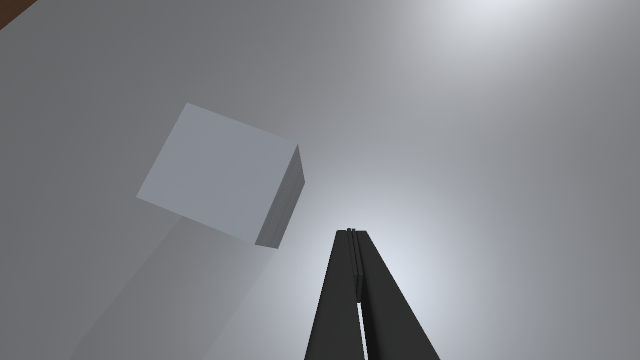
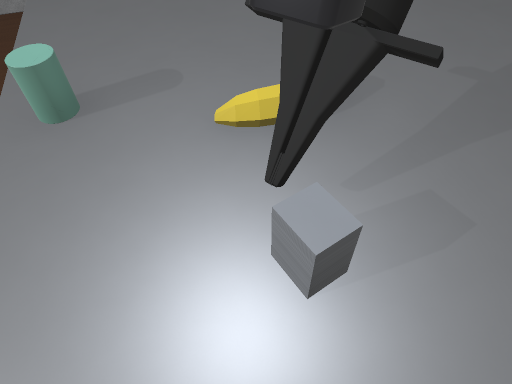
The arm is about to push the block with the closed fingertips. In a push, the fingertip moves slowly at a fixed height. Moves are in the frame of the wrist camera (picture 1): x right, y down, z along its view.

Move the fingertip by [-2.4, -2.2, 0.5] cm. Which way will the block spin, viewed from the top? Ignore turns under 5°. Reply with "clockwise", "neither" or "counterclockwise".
counterclockwise

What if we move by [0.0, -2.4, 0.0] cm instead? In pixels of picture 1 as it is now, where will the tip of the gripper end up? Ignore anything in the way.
[350, 166]

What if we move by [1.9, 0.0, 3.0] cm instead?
[389, 227]

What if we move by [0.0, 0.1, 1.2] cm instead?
[346, 236]

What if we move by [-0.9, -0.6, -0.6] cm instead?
[321, 226]

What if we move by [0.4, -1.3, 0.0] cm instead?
[364, 201]

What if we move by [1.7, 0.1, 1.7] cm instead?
[392, 235]

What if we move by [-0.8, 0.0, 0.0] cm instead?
[324, 241]

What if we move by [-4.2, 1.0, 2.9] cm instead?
[241, 250]
